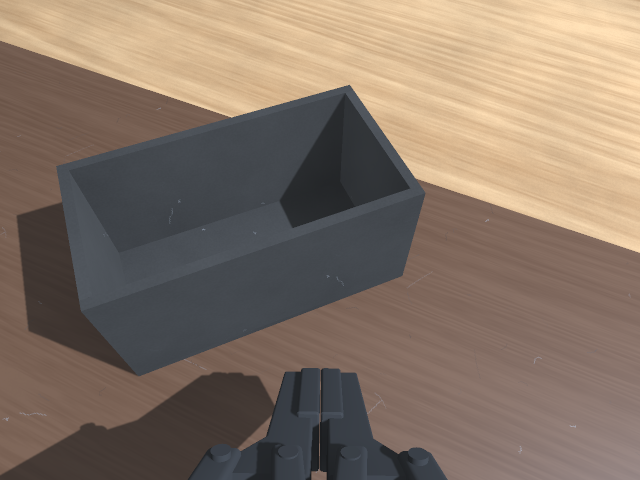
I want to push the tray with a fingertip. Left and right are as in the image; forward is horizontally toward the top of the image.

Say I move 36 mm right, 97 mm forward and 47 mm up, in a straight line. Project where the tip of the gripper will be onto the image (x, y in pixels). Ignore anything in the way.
[425, 73]

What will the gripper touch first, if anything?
Nothing

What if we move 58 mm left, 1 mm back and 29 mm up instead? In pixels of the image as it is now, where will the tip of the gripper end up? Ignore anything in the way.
[105, 362]

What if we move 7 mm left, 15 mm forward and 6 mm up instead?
[298, 341]
